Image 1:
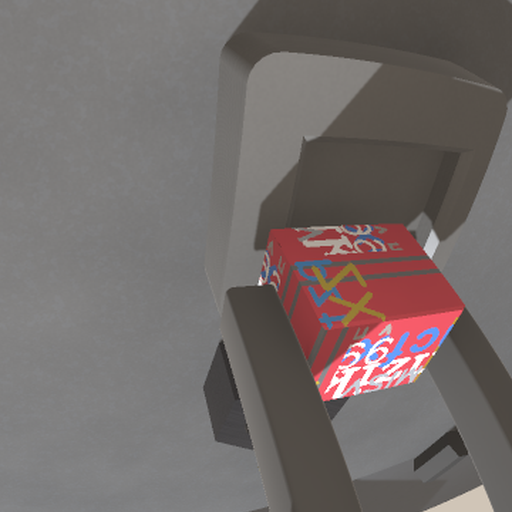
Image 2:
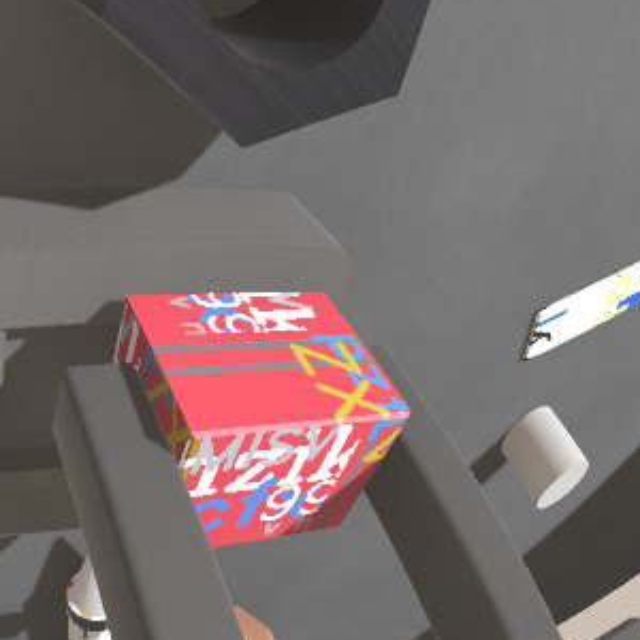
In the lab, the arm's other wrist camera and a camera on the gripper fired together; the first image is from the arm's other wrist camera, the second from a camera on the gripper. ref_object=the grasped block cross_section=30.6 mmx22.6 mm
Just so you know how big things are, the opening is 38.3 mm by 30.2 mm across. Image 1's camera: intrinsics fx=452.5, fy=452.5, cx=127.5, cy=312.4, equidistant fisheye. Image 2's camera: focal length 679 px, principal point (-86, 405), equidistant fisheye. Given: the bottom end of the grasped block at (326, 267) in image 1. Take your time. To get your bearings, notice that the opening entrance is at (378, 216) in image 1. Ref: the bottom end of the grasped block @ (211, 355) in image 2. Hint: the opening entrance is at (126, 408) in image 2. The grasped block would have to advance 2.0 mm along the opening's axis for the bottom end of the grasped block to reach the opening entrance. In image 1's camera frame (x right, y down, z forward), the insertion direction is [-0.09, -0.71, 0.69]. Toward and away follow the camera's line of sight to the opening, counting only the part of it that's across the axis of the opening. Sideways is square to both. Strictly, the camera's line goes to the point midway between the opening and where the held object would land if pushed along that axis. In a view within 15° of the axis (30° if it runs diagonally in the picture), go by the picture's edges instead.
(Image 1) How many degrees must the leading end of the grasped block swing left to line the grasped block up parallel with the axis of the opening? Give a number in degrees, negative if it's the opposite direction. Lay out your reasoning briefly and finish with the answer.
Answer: Leading end at (326, 267)
20 mm back along its center line: (368, 341)
If it were straight, that would be at (367, 340)
The difference has a component of 0.4 px right
At about 5.38 px/mm, that's 0.4 / 5.38 = 0.1 mm
Its back end leans asin(0.1 / 20) = 0° that way
=> 0
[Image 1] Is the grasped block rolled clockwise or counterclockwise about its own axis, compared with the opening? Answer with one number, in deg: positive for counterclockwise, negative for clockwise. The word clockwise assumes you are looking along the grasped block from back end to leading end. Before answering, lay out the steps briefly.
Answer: Across its leading end, its midline runs from (261, 273) to (382, 263)
Matched to the opening, that would run from (261, 273) to (382, 263)
So it's rolled about 0°
=> 0
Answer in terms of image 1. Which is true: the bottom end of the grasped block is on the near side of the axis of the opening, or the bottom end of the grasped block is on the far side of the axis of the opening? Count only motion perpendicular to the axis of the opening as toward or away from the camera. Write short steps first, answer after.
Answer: Image 1: leading end at (326, 267), opening at (378, 216)
Image 2: leading end at (211, 355), opening at (126, 408)
Let g be the gap along the axis, d the offset away from image 1's camera, and s the offset to the right in image 1
s ≈ -15.4 mm
In image 1 it looks 1.0 mm out along the axis: 0.74 g + 0.67 d + 0.07 s = 1.0
In image 2 it looks -2.1 mm out along the axis: 0.77 g - 0.61 d + 0.2 s = -2.1
Solving: g = 2.0 mm, d = 0.9 mm
=> Far side
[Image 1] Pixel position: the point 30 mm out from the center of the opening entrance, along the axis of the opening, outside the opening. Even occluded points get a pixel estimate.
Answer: (458, 324)
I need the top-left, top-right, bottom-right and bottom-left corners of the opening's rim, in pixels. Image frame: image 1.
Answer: (311, 146), (466, 157), (421, 267), (282, 277)
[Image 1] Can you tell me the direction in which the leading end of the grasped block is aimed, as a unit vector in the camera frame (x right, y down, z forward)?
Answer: [-0.11, -0.72, 0.68]
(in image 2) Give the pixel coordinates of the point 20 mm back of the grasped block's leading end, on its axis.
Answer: (266, 462)
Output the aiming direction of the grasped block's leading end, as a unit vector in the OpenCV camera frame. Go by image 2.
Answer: [-0.06, -0.70, 0.71]
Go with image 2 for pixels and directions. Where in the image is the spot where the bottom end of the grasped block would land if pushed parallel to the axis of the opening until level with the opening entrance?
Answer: (206, 346)
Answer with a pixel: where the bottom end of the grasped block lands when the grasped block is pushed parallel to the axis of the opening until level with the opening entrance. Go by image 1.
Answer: (322, 261)
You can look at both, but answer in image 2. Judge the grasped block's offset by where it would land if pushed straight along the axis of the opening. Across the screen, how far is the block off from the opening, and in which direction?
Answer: 14.8 mm to the right
